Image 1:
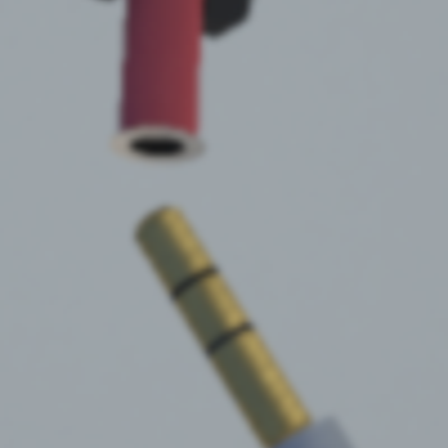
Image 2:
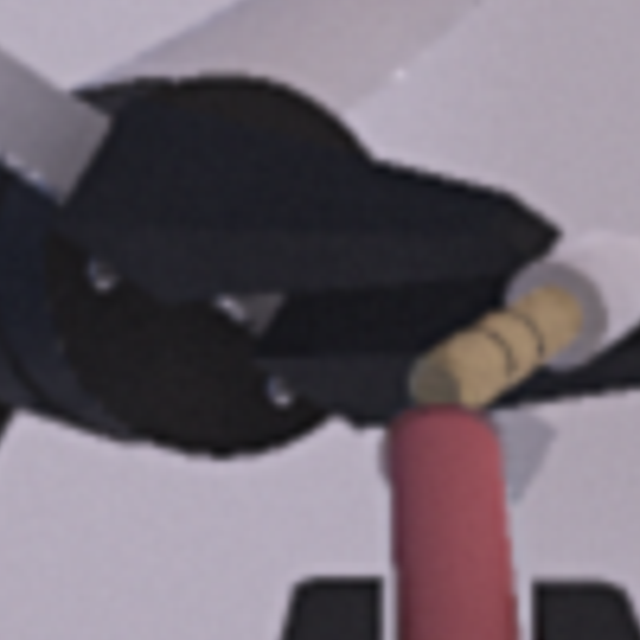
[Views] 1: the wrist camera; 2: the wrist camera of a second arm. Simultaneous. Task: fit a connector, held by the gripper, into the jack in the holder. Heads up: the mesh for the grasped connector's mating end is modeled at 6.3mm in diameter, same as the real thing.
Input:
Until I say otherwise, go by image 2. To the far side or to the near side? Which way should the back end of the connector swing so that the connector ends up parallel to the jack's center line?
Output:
Near side

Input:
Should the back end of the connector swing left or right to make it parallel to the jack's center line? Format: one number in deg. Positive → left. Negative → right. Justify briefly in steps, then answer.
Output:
Tip at [438, 390]
50 mm back along its center line: [618, 273]
If it were straight, that would be at [417, 108]
The difference has a component of 188.6 px right
At about 9.27 px/mm, that's 188.6 / 9.27 = 20.3 mm
Its back end leans asin(20.3 / 50) = 24° that way, so its tip points left
Answer: 24
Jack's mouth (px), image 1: [157, 146]
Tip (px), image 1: [153, 217]
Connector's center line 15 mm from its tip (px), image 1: [220, 326]
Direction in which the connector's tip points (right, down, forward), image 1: [-0.51, -0.80, 0.33]
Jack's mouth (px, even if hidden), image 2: [444, 457]
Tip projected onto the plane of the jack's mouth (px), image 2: [443, 455]
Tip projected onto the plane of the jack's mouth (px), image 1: [156, 146]
